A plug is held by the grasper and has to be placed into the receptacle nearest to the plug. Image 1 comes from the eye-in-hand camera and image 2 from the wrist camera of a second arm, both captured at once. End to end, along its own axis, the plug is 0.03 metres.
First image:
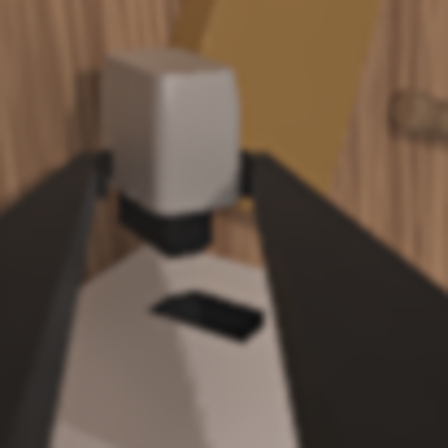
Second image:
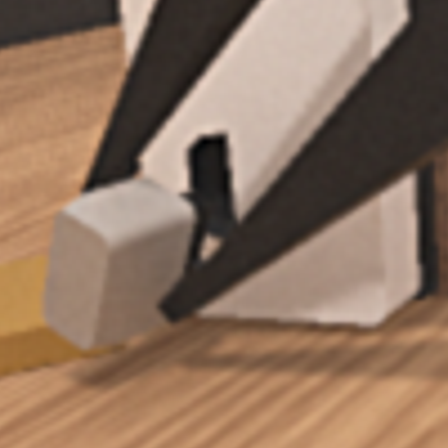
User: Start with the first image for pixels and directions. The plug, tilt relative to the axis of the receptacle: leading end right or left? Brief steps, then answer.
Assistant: Leading end at (167, 237)
20 mm back along its center line: (166, 120)
If it were straight, that would be at (151, 127)
The difference has a component of 15.8 px right
At about 6.16 px/mm, that's 15.8 / 6.16 = 2.6 mm
Its back end leans asin(2.6 / 20) = 7° that way, so its leading end points left
Answer: left
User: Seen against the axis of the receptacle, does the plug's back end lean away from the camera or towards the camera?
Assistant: away
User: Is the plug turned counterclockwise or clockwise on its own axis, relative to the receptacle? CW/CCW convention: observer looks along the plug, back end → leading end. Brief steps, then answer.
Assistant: Across its leading end, its midline runs from (141, 241) to (192, 233)
Matched to the receptacle, that would run from (148, 244) to (185, 230)
So it's rolled about 24° clockwise
Answer: clockwise
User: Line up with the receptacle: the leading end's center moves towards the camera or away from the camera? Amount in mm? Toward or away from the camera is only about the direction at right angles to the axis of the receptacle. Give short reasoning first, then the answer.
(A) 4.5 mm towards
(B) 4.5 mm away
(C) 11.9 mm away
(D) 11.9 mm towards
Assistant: The first image: leading end at (167, 237), receptacle at (211, 313)
The second image: leading end at (185, 240), receptacle at (211, 187)
Let g be the gap along the axis, d the offset away from the first image's camera, and s the offset to the right in the first image
s ≈ -5.8 mm
In the first image it looks 13.5 mm out along the axis: 0.85 g + 0.52 d + 0.01 s = 13.5
In the second image it looks 8.6 mm out along the axis: 0.53 g + 0.78 d + 0.33 s = 8.6
Solving: g = 13.2 mm, d = 4.5 mm
Answer: A
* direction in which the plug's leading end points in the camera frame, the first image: [0.00, 0.98, 0.19]
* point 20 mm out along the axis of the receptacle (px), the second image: (158, 211)
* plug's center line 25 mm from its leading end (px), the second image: (93, 274)
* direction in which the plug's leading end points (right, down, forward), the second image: [0.66, -0.36, 0.66]
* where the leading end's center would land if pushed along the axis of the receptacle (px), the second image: (218, 223)
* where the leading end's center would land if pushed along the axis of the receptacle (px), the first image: (176, 305)
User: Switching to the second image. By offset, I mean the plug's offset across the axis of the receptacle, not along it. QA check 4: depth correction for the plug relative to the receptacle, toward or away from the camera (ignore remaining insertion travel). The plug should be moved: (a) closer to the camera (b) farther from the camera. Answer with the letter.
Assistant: a
